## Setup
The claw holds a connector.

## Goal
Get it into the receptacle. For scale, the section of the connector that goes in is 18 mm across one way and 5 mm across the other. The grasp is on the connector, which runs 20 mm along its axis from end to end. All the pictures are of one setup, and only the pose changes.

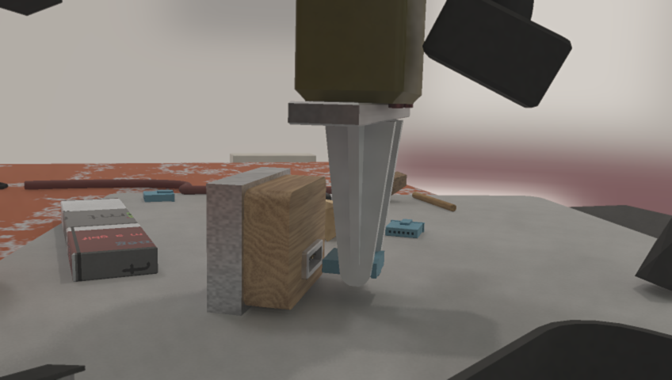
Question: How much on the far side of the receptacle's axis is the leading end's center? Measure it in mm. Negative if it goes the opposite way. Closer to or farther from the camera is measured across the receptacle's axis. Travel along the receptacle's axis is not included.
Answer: 0
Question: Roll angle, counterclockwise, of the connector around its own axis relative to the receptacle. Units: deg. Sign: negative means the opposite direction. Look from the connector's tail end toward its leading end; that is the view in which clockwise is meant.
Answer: 0
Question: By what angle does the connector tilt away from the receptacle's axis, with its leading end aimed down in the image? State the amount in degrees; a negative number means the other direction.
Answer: 0
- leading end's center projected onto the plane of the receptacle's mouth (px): (315,258)

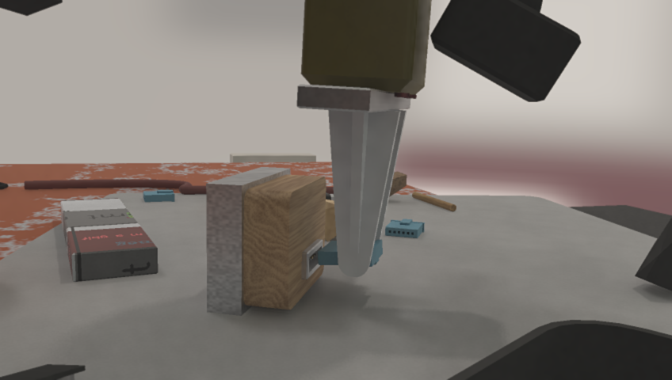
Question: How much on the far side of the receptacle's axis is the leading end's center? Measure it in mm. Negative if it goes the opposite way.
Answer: -1
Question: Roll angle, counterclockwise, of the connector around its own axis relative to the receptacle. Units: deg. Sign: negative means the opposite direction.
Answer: 0
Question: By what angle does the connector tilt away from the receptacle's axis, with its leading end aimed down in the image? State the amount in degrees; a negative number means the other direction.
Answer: +4
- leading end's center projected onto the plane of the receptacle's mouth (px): (315,251)

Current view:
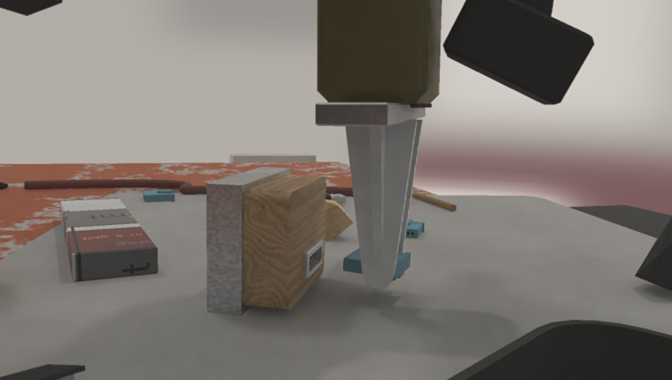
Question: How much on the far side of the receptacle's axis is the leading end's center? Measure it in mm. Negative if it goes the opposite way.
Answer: +4
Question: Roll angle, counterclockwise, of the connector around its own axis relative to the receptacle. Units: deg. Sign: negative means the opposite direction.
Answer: +1
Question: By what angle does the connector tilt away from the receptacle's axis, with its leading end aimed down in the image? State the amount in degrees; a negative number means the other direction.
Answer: -4
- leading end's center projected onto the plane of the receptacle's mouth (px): (318,255)

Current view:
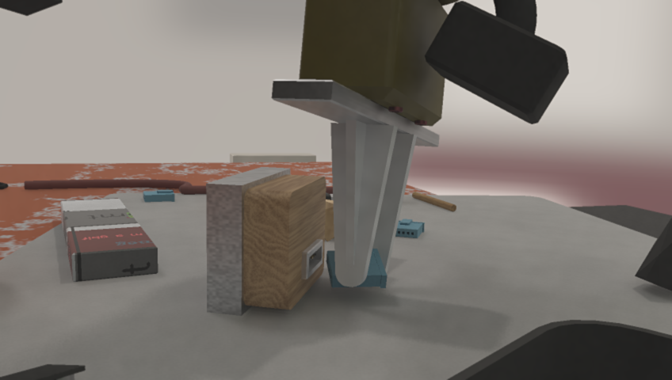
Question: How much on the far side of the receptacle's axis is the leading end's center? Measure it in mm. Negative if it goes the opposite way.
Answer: +1
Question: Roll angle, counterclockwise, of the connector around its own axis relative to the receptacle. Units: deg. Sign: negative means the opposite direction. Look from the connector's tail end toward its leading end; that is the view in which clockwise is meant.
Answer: +16
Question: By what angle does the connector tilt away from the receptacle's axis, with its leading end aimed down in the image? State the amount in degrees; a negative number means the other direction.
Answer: +6
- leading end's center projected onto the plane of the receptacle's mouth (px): (315,267)

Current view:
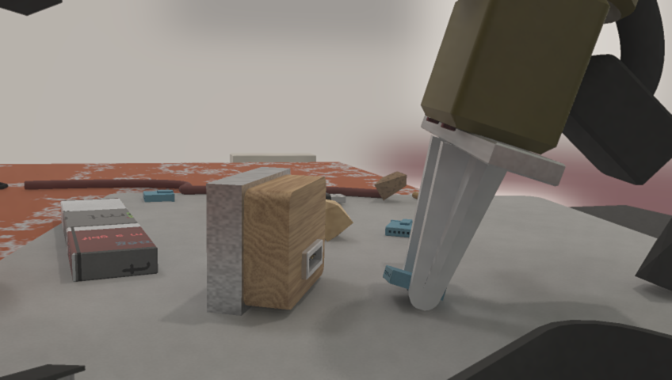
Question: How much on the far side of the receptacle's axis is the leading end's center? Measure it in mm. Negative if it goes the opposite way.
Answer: +2
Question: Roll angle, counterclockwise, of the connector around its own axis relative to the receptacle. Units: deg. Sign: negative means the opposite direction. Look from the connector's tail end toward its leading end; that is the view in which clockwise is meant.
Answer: -12
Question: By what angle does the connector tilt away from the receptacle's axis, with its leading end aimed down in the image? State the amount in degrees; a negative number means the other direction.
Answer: -12
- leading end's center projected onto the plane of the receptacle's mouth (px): (315,267)

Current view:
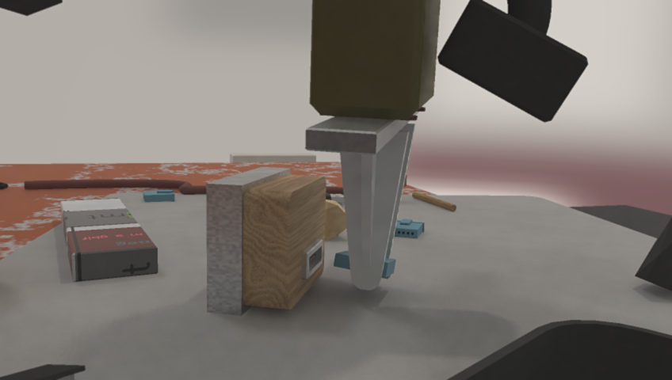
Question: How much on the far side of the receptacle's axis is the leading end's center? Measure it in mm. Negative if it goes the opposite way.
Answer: +6
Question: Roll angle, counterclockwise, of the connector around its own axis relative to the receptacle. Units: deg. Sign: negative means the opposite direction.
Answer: -10
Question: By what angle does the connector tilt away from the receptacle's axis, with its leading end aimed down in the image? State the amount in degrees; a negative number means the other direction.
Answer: -6
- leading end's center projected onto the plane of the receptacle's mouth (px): (319,256)
